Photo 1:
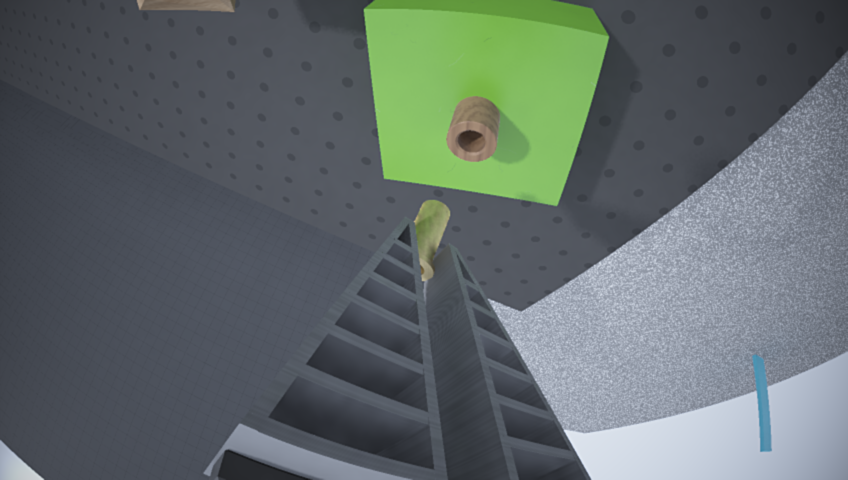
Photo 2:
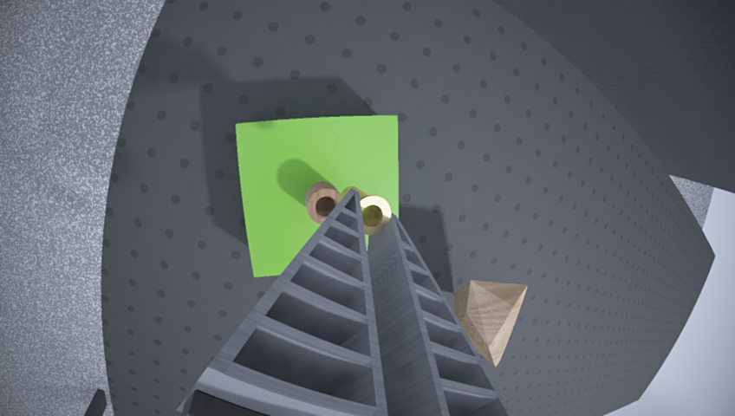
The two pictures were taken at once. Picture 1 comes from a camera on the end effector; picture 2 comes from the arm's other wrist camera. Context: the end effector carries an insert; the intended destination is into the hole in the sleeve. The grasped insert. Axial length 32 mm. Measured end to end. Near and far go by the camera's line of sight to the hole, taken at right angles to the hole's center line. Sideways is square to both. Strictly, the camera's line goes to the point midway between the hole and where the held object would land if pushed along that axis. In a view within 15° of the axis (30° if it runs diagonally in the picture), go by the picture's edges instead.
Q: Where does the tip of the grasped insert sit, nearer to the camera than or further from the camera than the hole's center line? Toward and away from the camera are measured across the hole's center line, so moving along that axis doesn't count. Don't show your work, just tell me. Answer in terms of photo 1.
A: further
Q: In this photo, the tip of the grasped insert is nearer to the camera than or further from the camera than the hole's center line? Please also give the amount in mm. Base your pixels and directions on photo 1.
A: 14.7 mm further
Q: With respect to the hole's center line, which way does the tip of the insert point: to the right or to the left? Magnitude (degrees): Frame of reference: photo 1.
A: 5.5° right
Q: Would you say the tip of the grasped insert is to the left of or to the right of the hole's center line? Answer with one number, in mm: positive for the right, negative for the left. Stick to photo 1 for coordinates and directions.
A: -8.3
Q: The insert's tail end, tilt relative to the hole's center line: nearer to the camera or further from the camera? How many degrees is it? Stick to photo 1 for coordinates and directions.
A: 0.3° nearer
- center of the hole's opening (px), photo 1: [471, 142]
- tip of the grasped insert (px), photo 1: [435, 210]
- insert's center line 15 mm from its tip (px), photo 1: [425, 235]
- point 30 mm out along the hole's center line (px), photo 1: [462, 184]
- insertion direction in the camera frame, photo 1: [0.23, -0.78, 0.59]
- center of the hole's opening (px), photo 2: [326, 207]
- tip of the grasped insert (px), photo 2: [351, 198]
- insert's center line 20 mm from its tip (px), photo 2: [363, 208]
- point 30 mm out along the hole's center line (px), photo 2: [332, 220]
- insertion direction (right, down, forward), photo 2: [-0.23, -0.26, 0.94]
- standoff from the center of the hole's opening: 35.4 mm
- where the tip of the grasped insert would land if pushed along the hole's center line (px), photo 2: [340, 185]
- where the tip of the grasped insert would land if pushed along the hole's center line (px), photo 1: [449, 160]
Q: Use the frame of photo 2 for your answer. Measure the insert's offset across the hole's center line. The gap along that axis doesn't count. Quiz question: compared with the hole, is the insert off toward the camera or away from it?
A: Toward it
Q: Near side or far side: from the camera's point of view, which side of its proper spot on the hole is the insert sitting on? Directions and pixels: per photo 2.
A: Near side
